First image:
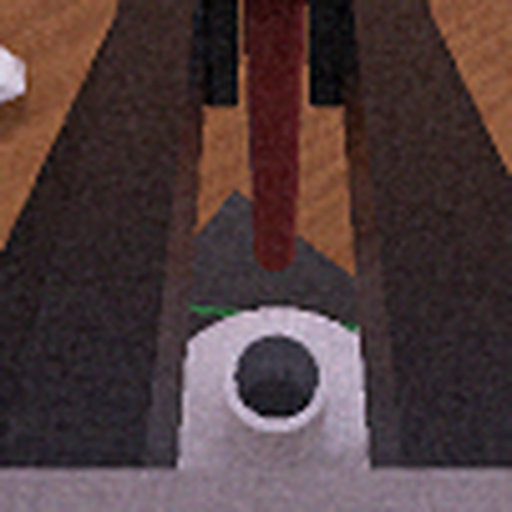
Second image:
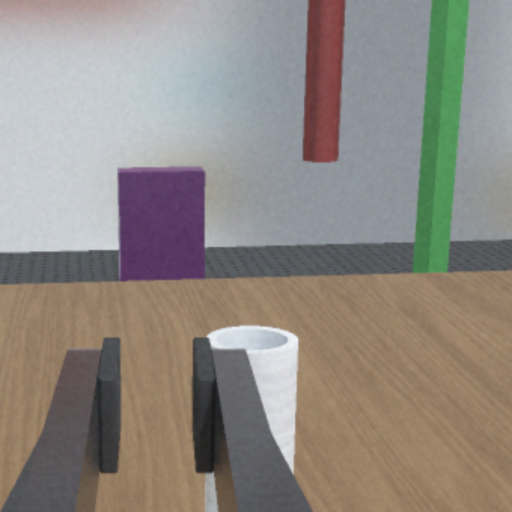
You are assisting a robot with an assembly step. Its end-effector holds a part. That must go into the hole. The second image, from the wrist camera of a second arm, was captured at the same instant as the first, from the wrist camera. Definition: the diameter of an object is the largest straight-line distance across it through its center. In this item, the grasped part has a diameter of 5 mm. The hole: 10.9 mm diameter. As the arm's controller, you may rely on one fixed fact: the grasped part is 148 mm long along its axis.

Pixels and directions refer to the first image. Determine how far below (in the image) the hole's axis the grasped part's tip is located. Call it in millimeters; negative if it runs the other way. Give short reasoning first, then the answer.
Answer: Tip at (274, 250), hole at (276, 376)
Gap along the axis ≈ 27.4 mm
Pushed straight in, it lands at (274, 302)
Its miss has a component of 73.9 px toward the top of the picture
Scale that way ≈ 7.69 px/mm
Offset = 73.9 / 7.69 = 9.6 mm
=> -9.6
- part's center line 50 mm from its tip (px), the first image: (274, 116)
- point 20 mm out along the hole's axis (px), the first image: (276, 345)
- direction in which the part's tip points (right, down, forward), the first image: [0.00, 0.42, 0.91]
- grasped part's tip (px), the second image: (320, 160)
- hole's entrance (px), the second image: (251, 339)
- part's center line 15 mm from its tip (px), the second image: (324, 47)
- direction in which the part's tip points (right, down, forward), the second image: [0.01, 0.95, 0.32]
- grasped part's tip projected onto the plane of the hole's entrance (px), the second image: (312, 347)
